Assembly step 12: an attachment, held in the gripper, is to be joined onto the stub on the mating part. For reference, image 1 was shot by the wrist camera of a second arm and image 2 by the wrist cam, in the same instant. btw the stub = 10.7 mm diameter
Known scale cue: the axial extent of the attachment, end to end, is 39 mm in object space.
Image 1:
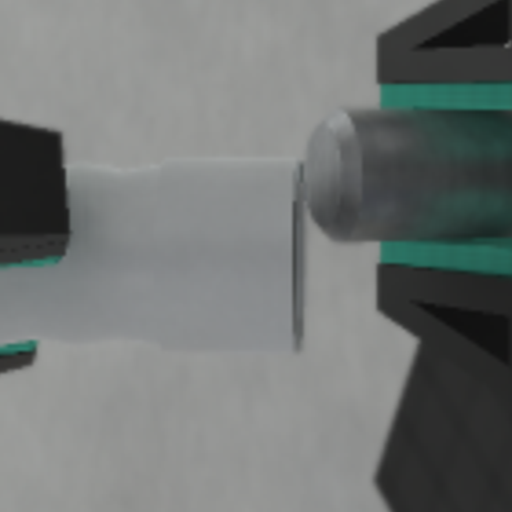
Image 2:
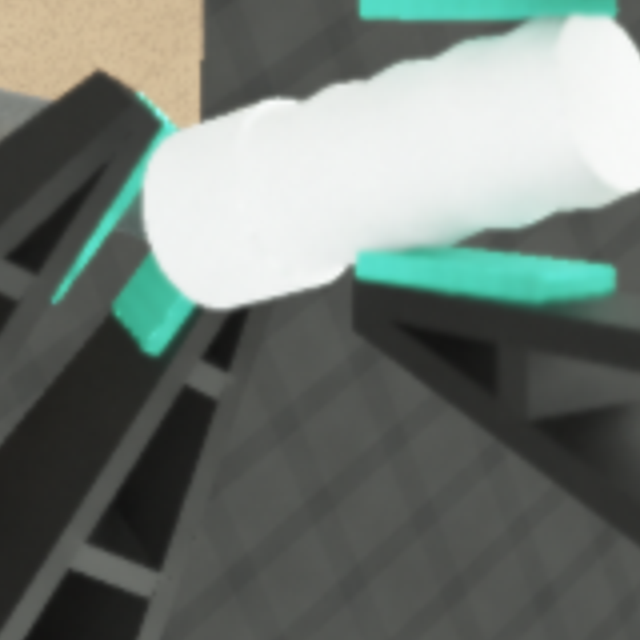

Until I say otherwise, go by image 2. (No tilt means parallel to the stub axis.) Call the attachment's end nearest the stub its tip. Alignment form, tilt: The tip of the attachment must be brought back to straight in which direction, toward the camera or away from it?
The tip must be brought back 5° away from the camera.

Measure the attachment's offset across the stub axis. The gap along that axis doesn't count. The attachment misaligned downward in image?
Yes

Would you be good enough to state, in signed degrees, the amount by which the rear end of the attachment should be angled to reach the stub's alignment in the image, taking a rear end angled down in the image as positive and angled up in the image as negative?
+23°

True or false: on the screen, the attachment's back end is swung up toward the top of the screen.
True

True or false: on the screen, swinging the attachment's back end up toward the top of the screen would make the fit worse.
True

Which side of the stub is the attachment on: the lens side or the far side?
the lens side

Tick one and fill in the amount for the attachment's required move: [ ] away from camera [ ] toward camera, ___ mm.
Away from camera, 6.4 mm
